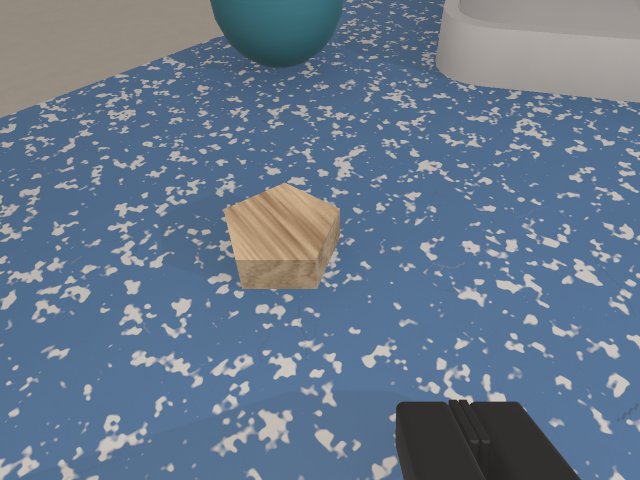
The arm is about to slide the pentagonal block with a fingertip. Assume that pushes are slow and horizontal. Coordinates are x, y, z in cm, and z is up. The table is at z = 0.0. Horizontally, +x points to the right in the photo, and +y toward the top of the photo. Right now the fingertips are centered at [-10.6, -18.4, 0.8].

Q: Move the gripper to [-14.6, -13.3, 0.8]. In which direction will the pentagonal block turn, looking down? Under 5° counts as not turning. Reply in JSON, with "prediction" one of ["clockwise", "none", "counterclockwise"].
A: {"prediction": "none"}

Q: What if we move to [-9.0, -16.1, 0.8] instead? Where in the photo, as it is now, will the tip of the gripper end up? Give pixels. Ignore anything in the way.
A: [505, 335]
